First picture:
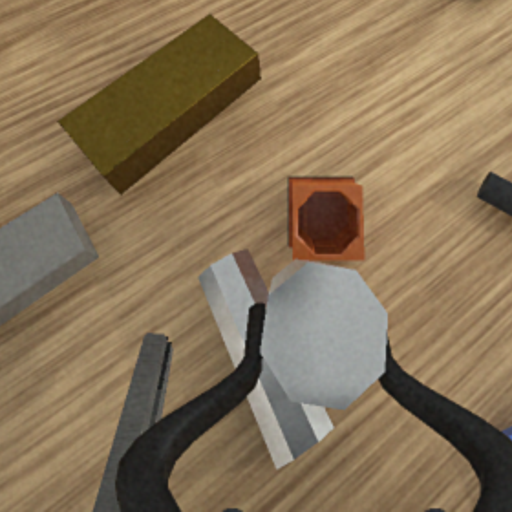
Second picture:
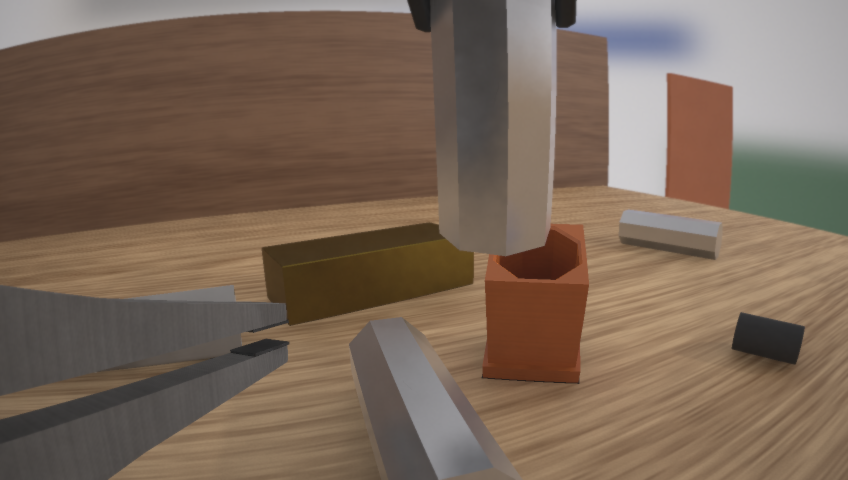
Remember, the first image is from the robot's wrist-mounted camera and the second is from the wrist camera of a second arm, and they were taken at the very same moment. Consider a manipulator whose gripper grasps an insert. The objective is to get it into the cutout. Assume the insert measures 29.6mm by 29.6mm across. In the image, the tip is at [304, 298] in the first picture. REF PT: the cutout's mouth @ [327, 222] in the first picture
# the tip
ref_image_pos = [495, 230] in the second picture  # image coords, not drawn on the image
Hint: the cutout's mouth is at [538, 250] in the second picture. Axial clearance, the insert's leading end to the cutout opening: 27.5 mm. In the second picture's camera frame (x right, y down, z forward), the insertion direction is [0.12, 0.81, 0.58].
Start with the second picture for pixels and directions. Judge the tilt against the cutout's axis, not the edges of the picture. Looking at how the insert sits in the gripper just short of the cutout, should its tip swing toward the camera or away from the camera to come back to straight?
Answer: Its tip should swing 11° away from the camera.
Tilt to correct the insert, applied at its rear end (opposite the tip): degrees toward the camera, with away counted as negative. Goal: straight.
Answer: 11°
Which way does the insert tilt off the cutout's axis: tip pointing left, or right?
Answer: left
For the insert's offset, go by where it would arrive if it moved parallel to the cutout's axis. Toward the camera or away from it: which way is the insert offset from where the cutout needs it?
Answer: Toward
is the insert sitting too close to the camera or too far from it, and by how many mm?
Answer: too close to the camera, 26.8 mm
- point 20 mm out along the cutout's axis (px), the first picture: [331, 228]
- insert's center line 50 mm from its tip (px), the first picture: [313, 312]
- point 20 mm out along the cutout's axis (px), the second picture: [539, 203]
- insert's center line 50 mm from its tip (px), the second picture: [495, 49]
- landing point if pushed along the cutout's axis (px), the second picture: [497, 301]
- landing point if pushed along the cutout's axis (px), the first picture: [303, 281]
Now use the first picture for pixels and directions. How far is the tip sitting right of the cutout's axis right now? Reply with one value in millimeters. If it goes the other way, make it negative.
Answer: -12.3
